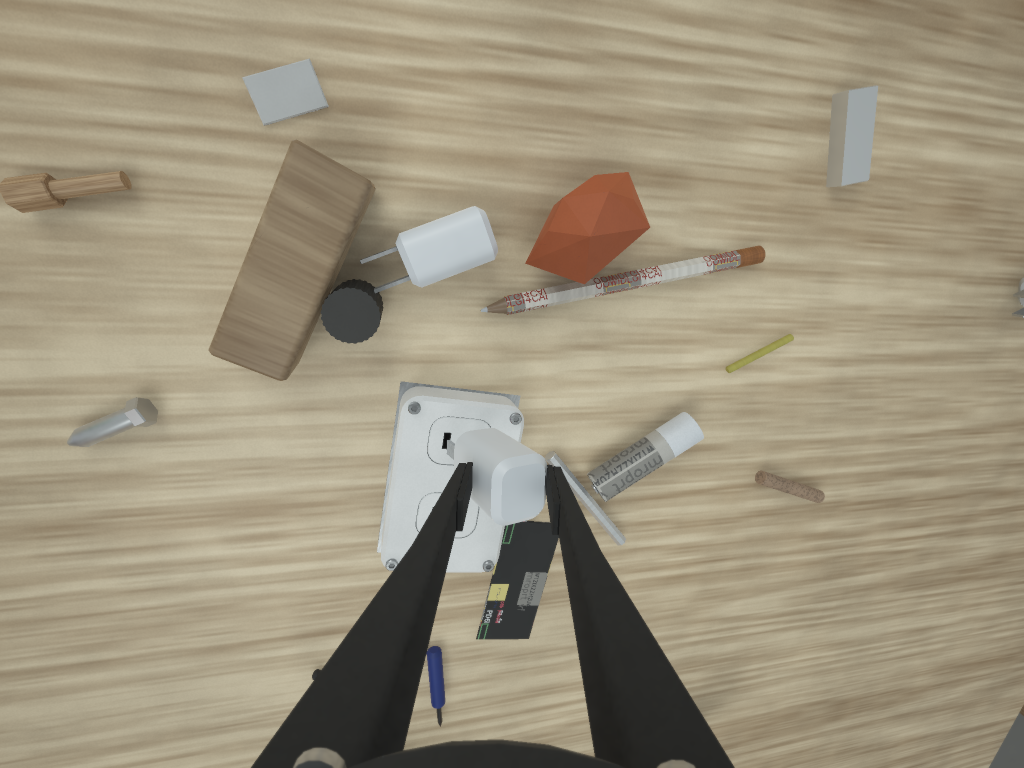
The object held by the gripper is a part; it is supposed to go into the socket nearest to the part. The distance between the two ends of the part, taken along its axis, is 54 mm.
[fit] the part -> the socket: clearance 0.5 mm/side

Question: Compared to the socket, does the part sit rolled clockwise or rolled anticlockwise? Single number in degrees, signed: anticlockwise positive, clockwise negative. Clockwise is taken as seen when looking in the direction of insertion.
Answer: 8
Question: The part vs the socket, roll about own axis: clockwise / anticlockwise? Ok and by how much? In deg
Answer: 8 degrees anticlockwise
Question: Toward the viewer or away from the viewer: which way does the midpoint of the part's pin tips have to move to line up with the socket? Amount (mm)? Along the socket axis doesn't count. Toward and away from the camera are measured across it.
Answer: 2.3 mm away
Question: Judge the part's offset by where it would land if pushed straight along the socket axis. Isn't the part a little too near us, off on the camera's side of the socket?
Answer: Yes
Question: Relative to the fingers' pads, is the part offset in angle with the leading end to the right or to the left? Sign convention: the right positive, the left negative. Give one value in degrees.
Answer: -30
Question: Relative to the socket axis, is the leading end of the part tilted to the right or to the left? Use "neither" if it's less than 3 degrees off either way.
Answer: Left
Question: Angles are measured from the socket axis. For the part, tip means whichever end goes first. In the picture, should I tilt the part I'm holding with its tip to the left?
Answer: No
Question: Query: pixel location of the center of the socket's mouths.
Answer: (460, 442)
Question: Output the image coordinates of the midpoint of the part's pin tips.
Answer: (461, 444)
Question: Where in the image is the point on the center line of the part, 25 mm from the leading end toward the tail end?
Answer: (486, 463)
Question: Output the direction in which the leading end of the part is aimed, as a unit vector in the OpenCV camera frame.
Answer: [-0.49, -0.18, 0.85]
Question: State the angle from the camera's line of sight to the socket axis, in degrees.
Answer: 22
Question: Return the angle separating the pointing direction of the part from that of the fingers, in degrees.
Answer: 30
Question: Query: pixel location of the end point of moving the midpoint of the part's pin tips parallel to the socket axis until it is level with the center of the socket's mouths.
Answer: (458, 437)
